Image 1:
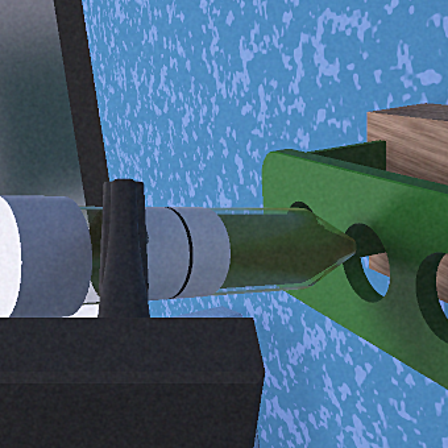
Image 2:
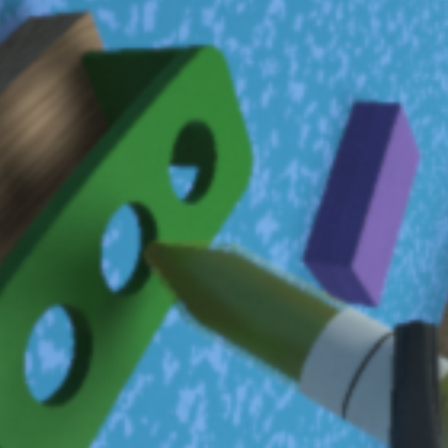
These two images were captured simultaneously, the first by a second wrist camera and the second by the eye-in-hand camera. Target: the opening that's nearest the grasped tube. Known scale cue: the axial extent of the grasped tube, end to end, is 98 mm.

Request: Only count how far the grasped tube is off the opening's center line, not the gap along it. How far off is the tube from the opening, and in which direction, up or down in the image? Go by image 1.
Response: 5 mm up
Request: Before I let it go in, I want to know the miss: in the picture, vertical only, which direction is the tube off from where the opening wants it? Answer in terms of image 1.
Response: Up
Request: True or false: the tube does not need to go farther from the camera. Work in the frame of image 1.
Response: True
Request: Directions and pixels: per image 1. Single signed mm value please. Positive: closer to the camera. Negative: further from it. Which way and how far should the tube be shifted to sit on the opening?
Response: 2
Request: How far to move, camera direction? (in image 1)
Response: 2 mm toward the camera.
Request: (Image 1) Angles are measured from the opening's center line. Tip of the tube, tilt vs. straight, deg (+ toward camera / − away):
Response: -18°
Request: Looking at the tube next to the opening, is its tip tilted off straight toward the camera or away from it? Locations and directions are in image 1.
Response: Its tip is tilted off away from the camera.
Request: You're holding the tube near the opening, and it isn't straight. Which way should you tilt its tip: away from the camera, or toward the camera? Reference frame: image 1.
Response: toward
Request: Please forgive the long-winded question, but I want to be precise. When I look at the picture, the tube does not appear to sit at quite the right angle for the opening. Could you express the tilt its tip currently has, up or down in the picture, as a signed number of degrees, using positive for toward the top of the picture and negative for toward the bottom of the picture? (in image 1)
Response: -6°
